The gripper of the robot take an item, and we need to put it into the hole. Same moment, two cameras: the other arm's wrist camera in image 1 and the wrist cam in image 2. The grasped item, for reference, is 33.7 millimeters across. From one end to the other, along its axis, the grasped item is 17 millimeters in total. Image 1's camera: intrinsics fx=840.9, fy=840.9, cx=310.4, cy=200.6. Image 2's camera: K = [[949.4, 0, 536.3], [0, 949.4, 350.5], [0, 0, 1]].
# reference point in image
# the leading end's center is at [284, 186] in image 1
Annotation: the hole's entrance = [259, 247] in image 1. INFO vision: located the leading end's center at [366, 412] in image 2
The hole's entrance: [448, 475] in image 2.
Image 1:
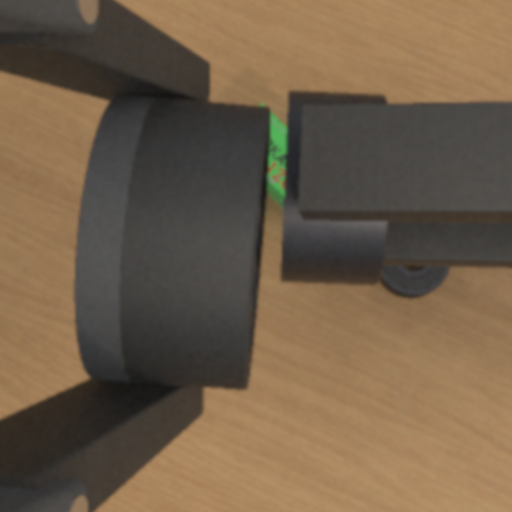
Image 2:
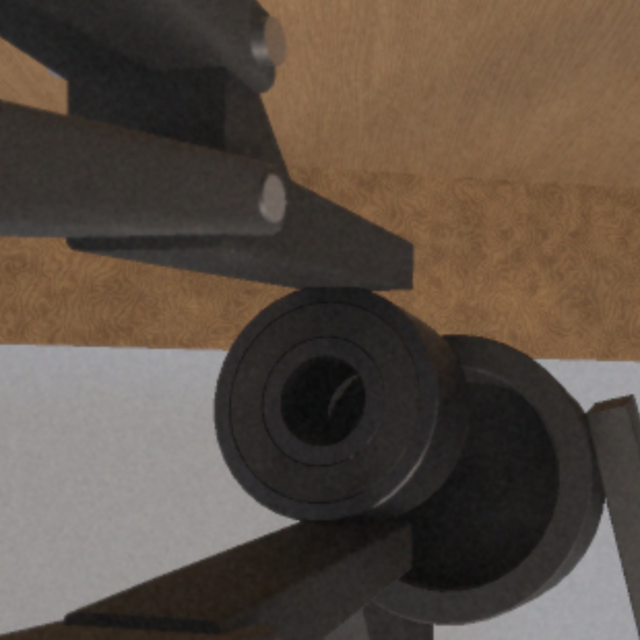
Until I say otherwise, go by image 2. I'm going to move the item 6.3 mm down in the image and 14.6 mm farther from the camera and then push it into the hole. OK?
Not yet. That move goes the wrong way. Move the item 6.3 mm down in the image and 14.6 mm closer to the camera. Then slide it straight in.
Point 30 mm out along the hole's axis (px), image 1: [443, 261]
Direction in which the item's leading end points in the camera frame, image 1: [-1.00, -0.04, -0.03]
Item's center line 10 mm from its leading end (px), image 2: [341, 405]
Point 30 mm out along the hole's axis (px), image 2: [388, 465]
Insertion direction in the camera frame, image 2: [0.16, 0.17, 0.97]
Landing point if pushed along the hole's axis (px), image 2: [373, 415]
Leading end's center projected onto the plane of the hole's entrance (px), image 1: [266, 184]
